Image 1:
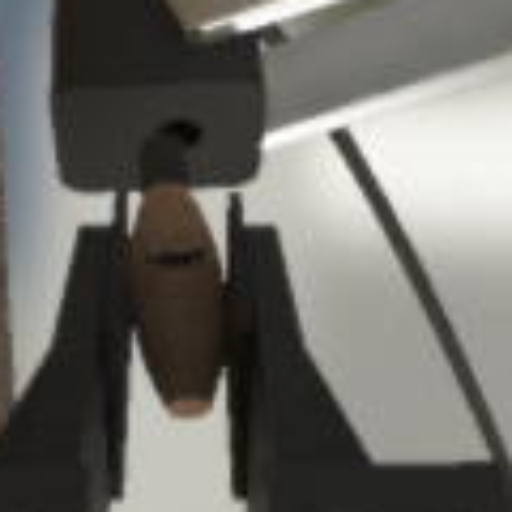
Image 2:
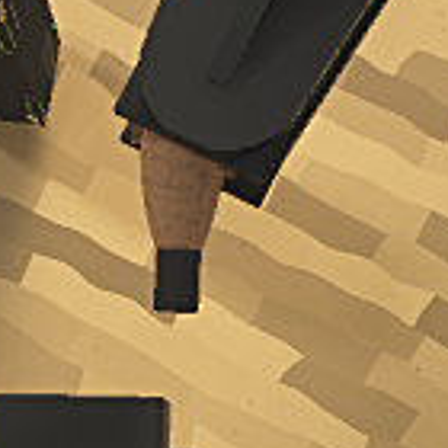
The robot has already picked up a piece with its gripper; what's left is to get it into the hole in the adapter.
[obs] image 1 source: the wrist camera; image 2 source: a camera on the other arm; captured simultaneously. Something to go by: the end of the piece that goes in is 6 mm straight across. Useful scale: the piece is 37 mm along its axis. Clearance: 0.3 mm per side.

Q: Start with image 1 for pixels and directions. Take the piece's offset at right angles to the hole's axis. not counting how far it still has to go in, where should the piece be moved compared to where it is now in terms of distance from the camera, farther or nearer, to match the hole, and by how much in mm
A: farther, 12 mm
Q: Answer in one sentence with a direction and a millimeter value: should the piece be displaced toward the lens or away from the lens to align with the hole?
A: It should be displaced 12 mm away from the lens.
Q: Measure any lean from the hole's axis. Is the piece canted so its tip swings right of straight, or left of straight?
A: Left
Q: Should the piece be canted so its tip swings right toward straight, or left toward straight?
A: Right
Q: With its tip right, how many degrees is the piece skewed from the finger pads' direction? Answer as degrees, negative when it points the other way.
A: -5
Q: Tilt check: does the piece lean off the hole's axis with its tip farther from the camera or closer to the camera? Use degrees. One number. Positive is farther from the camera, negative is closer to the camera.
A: 1
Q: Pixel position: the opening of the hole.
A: (178, 135)
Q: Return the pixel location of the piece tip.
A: (161, 148)
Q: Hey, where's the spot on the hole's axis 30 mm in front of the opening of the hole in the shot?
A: (191, 317)
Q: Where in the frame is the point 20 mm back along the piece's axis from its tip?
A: (175, 277)
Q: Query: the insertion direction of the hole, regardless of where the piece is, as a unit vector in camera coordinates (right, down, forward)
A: [-0.06, -0.85, 0.53]
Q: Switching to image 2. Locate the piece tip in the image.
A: (176, 311)
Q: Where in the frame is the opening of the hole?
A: (82, 397)
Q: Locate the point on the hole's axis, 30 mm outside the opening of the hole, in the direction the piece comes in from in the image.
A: (89, 170)
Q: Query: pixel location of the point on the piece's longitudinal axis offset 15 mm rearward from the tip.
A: (180, 199)
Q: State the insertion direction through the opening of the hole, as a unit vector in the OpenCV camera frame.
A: [-0.02, 0.99, -0.12]
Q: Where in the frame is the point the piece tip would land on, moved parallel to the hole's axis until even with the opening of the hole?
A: (174, 400)
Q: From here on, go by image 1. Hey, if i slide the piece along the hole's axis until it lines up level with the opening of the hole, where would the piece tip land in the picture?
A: (157, 80)
